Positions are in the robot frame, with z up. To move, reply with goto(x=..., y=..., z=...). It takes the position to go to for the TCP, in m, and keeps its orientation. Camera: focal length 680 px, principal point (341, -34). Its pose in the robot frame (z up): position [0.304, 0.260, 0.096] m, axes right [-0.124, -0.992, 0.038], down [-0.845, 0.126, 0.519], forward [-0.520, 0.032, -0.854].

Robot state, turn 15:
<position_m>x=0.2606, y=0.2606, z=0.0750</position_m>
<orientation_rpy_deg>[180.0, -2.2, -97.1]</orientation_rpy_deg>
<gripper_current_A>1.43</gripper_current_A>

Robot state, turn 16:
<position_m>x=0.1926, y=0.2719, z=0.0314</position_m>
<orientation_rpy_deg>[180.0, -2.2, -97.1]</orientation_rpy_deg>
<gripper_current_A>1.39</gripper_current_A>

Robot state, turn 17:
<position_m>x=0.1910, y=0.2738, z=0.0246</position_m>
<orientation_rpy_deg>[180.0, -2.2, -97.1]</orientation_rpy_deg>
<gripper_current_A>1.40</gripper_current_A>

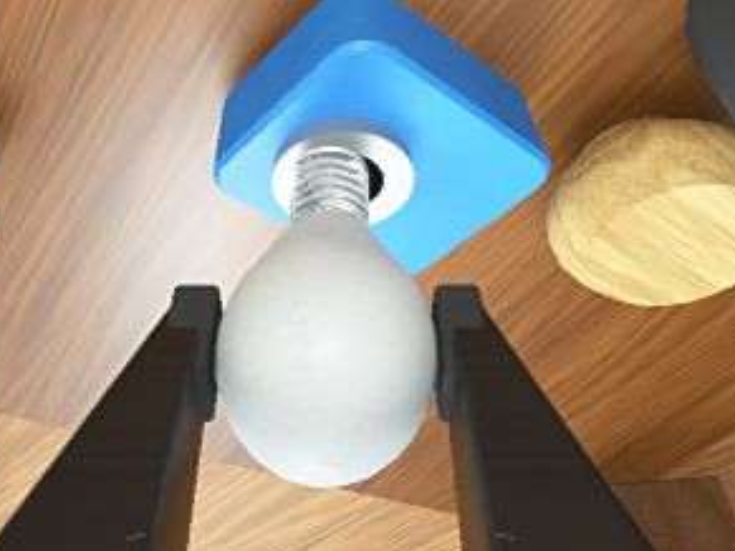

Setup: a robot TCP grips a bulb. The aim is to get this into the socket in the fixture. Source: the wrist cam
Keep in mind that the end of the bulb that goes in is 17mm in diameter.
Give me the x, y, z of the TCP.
x=0.1910, y=0.2738, z=0.0246
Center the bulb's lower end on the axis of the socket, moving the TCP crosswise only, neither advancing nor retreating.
goto(x=0.1865, y=0.2714, z=0.0246)
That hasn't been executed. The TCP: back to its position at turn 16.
goto(x=0.1926, y=0.2719, z=0.0314)
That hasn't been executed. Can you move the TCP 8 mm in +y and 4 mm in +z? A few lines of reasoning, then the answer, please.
Now at x=0.1910, y=0.2738, z=0.0246
Move by x=0.0000, y=0.0080, z=0.0040
x: 0.1910 + 0.0000 = 0.1910
y: 0.2738 + 0.0080 = 0.2818
z: 0.0246 + 0.0040 = 0.0286
Answer: goto(x=0.1910, y=0.2818, z=0.0286)
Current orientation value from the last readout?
[180.0, -2.2, -97.1]
